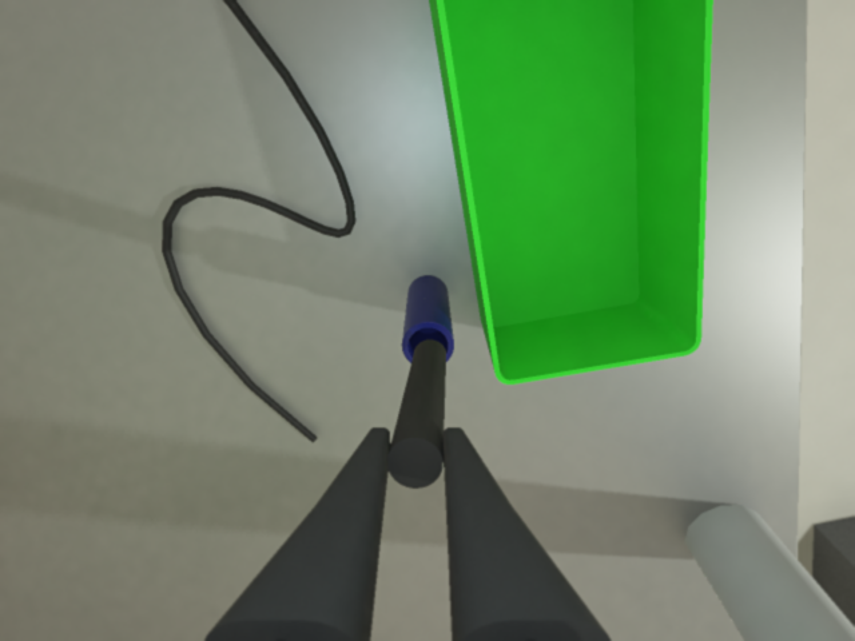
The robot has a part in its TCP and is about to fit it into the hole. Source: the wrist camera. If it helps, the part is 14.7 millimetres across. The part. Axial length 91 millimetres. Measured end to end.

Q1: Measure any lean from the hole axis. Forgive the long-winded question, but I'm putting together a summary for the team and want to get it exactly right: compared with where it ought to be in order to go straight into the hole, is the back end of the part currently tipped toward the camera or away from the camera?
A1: Toward
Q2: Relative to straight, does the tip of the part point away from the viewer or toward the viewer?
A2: away
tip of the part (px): [430, 355]
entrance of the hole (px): [428, 346]
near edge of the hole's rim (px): [427, 327]
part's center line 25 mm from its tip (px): [427, 374]
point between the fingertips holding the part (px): [416, 440]
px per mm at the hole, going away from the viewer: 1.9
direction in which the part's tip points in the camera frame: [0.05, -0.23, 0.97]
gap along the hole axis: 9 mm
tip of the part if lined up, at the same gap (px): [428, 355]
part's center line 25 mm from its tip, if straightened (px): [430, 383]
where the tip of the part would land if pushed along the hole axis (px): [430, 346]
